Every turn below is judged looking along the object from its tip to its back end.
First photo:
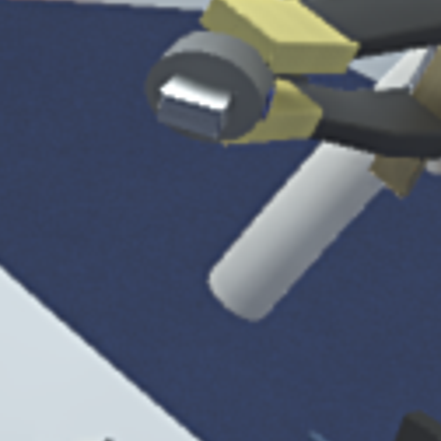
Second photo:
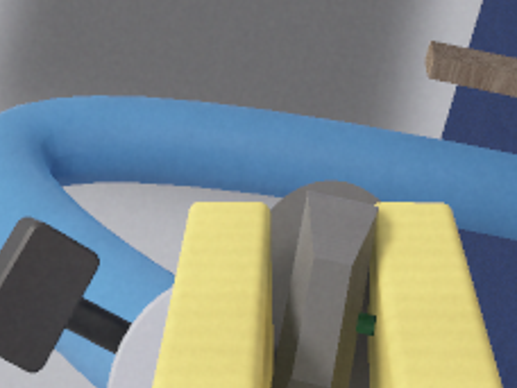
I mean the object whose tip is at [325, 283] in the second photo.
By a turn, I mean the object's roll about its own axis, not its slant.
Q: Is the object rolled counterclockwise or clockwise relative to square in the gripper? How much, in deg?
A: counterclockwise, 12°

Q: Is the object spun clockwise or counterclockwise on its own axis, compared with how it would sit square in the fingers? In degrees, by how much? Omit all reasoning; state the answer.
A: counterclockwise, 12°
